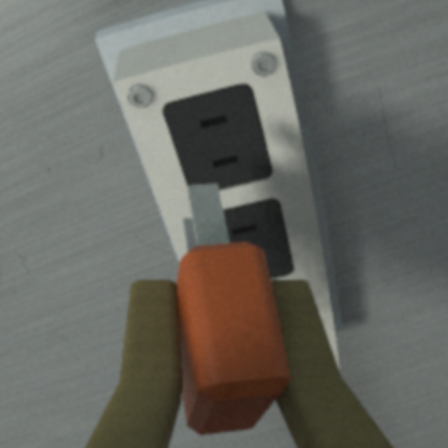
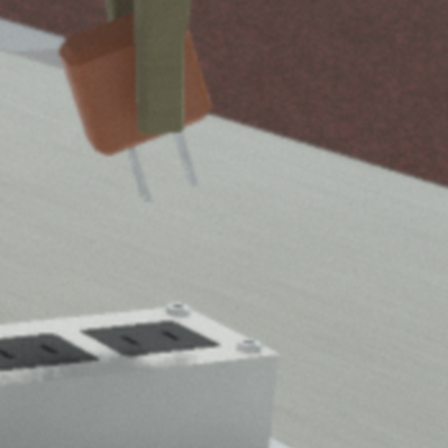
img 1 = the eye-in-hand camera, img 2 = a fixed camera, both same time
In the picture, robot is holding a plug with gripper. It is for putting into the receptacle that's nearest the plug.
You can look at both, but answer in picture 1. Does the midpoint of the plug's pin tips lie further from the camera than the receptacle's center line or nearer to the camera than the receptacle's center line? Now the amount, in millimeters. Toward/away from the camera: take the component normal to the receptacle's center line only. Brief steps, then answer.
Picture 1: leading end at (199, 202), receptacle at (219, 142)
Picture 2: leading end at (170, 191), receptacle at (150, 338)
Let g be the gap along the axis, d the offset away from picture 1's camera, and s the offset to the right in picture 1
s ≈ -6.7 mm
In picture 1 it looks 12.3 mm out along the axis: 0.47 g + 0.88 d + 0.04 s = 12.3
In picture 2 it looks 37.8 mm out along the axis: 0.96 g - 0.13 d - 0.26 s = 37.8
Solving: g = 36.8 mm, d = -5.4 mm
Final answer: 5.4 mm nearer
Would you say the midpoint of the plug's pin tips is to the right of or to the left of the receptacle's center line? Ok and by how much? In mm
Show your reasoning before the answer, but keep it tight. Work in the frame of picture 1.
Leading end at (199, 202), receptacle at (219, 142)
Gap along the axis ≈ 36.9 mm
Pushed straight in, it lands at (192, 127)
Its miss has a component of 25.1 px to the left
Scale that way ≈ 3.72 px/mm
Offset = 25.1 / 3.72 = 6.7 mm
Final answer: 6.7 mm left
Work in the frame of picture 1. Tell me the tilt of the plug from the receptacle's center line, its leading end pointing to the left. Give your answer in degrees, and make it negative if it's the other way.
4
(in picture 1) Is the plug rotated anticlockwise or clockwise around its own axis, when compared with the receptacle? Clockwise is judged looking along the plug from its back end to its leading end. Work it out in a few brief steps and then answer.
Across its leading end, its midline runs from (184, 203) to (213, 201)
Matched to the receptacle, that would run from (185, 205) to (213, 198)
So it's rolled about 18° clockwise
Final answer: Clockwise
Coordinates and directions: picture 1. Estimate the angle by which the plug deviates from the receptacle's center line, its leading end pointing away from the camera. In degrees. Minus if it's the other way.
-24
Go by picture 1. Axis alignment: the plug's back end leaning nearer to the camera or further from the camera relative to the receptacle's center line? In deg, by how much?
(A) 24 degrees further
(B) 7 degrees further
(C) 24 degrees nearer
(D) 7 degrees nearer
A
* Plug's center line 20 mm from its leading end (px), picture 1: (213, 284)
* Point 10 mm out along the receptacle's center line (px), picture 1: (222, 159)
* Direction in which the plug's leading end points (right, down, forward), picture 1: [-0.11, -0.91, 0.40]
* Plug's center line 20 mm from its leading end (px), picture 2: (148, 124)
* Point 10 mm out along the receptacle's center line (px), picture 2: (153, 300)
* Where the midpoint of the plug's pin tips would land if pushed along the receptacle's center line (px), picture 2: (157, 329)
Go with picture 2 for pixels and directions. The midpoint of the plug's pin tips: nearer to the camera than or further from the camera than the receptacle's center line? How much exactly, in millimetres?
8.4 mm further
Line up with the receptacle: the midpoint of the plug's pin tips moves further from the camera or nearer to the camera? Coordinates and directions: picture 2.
Nearer
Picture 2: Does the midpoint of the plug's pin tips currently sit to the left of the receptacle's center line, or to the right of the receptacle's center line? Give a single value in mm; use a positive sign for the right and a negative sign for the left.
1.8
